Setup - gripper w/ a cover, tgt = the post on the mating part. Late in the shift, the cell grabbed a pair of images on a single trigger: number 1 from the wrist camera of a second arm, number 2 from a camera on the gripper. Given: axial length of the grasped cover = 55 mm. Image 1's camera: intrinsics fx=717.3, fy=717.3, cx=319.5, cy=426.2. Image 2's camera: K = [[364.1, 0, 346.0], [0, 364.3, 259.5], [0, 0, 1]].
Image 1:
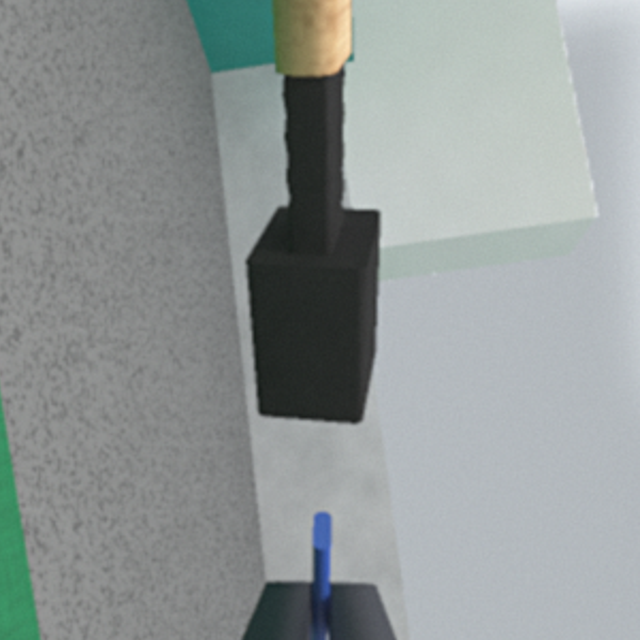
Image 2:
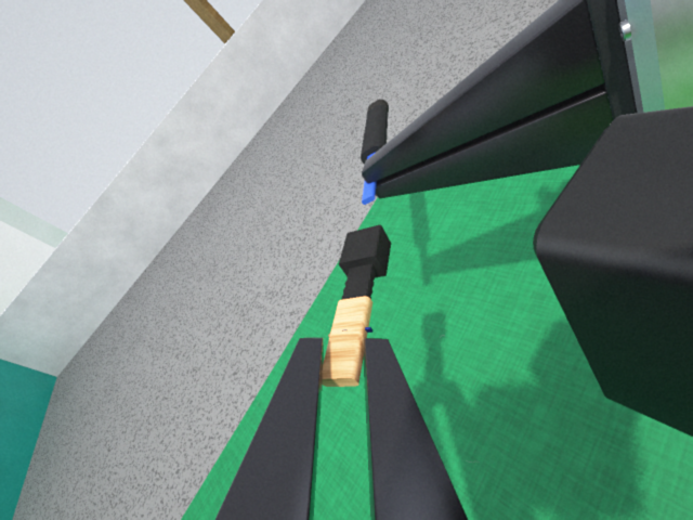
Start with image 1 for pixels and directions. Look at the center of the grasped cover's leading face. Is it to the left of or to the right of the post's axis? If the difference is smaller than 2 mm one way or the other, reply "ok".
ok
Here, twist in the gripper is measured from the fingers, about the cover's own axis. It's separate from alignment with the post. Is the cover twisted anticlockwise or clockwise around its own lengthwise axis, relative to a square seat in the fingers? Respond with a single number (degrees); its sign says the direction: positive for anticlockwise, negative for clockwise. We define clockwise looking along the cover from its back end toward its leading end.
+28
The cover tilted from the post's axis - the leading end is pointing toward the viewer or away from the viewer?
toward
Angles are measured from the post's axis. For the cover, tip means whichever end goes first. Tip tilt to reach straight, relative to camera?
7° away from the camera.
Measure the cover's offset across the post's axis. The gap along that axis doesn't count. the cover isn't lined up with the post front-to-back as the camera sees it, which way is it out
forward, toward the camera
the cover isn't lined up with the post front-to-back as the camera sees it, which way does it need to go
back, away from the camera
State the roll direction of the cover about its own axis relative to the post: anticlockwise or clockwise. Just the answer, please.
clockwise
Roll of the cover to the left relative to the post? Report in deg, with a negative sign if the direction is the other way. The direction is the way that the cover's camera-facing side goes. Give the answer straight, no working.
+8
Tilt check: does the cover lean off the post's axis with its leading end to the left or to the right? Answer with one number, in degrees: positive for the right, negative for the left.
+2
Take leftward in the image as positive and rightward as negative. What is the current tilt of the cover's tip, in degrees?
-2°
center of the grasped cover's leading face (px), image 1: (320, 382)
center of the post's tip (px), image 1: (322, 530)
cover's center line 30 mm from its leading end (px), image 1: (314, 49)
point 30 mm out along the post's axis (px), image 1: (326, 338)
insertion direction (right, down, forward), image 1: [-0.01, 0.73, 0.69]
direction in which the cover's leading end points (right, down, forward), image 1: [0.01, 0.81, 0.59]
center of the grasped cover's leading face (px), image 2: (369, 238)
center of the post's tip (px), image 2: (368, 200)
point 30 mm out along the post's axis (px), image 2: (363, 246)
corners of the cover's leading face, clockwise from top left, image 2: (346, 232), (381, 223), (392, 243), (358, 251)
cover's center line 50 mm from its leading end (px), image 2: (342, 364)
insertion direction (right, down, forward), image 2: [0.10, -0.66, 0.74]
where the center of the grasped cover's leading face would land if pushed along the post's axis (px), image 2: (372, 199)
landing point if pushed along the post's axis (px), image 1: (317, 541)
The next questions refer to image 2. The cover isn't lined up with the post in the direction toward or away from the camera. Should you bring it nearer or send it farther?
Farther
